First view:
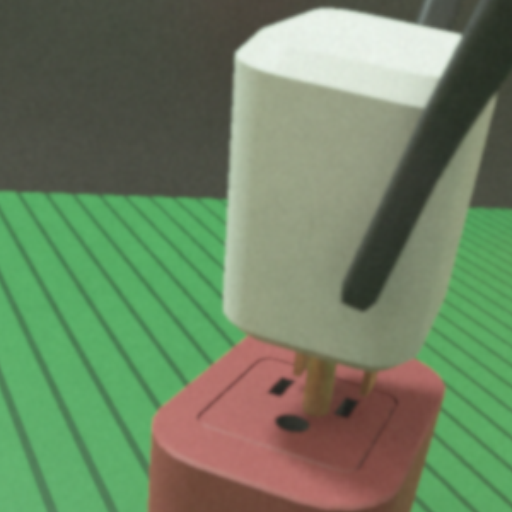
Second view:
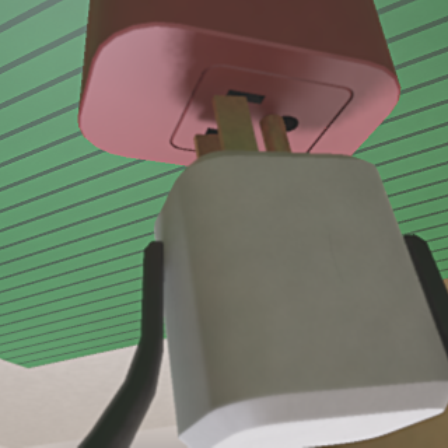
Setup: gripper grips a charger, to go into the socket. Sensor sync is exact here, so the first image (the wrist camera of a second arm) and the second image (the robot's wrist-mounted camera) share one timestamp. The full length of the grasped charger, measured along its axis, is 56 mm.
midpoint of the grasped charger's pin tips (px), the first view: (325, 393)
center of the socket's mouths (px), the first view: (304, 408)
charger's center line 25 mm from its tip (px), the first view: (346, 261)
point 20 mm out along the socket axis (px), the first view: (323, 301)
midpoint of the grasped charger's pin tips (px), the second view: (242, 118)
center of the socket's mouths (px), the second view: (257, 120)
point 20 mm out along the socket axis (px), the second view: (268, 207)
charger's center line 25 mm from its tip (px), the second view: (270, 235)
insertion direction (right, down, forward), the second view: [-0.01, -0.79, 0.61]
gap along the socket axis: 2.0 mm
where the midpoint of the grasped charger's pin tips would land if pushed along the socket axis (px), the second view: (242, 110)
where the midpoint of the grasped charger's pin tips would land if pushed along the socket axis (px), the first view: (324, 402)
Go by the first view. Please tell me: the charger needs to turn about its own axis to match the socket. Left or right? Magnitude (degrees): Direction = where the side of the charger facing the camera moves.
2° left
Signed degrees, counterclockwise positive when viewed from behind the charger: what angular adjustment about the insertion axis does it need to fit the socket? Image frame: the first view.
-2
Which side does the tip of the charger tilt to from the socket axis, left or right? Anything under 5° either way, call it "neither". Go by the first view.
neither
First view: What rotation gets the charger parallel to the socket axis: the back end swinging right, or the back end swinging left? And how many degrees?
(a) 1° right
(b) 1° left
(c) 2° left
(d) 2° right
d
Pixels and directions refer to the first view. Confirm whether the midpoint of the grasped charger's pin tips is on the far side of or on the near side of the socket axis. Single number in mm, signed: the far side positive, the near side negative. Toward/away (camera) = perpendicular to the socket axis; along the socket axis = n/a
3.5
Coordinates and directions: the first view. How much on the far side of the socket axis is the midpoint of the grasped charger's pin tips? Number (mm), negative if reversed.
3.5
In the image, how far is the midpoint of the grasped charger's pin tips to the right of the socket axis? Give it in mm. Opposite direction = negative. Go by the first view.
3.3
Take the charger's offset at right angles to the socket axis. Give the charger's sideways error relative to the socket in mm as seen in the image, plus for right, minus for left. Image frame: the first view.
+3.3 mm
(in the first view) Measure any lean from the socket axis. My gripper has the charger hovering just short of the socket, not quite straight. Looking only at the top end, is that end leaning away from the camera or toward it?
Toward the camera.
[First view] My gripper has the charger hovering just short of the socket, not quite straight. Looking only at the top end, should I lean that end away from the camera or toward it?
Away from the camera.
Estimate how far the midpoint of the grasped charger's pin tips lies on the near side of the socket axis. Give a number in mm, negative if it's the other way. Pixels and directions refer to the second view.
3.9
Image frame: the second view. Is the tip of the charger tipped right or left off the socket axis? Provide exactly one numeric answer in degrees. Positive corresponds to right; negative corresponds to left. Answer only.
-6
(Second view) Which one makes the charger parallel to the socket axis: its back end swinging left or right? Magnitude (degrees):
6° left
